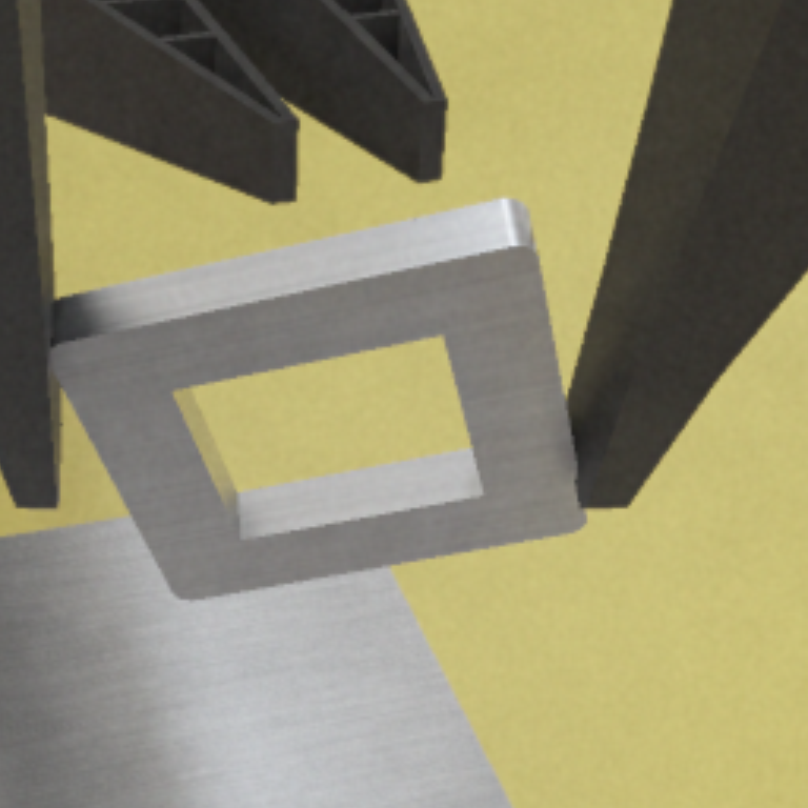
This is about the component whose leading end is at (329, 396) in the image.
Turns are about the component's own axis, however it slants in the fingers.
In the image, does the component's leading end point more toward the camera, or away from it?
away

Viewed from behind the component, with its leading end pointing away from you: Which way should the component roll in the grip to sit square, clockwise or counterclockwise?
clockwise

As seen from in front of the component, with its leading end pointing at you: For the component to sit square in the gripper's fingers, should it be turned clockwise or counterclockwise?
counterclockwise

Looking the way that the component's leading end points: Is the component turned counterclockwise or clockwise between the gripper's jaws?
counterclockwise
